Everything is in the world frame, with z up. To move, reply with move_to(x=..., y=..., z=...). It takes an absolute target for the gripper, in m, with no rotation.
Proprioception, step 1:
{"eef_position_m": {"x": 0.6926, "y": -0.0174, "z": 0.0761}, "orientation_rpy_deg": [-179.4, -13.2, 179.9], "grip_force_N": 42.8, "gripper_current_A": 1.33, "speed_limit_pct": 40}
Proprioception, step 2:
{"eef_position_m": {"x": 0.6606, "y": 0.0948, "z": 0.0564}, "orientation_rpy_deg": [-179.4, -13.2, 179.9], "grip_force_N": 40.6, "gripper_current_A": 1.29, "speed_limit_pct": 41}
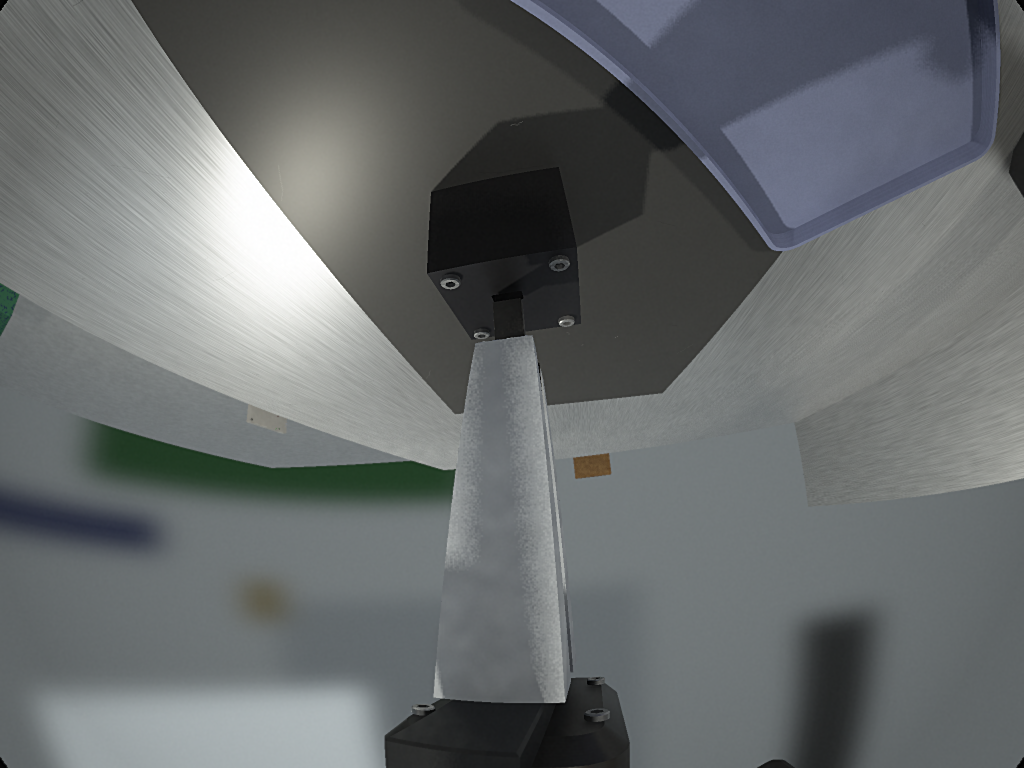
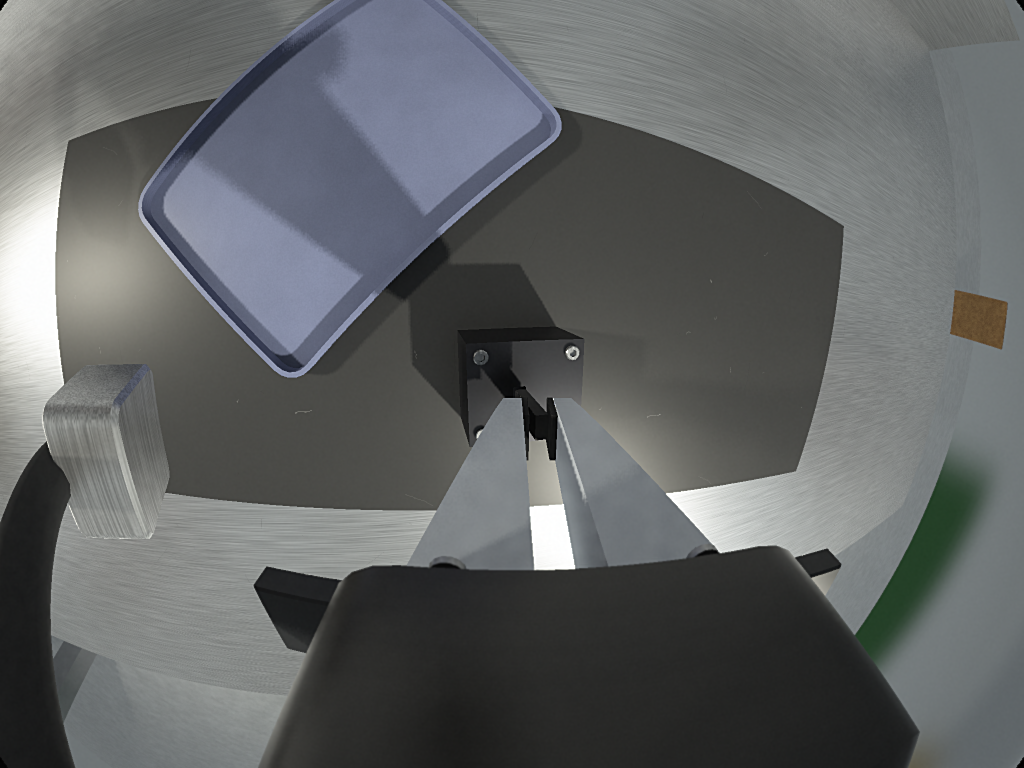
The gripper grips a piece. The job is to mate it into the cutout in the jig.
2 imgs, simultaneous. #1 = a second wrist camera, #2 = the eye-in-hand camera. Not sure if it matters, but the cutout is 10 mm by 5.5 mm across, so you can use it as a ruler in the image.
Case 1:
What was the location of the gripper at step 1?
{"x": 0.6926, "y": -0.0174, "z": 0.0761}
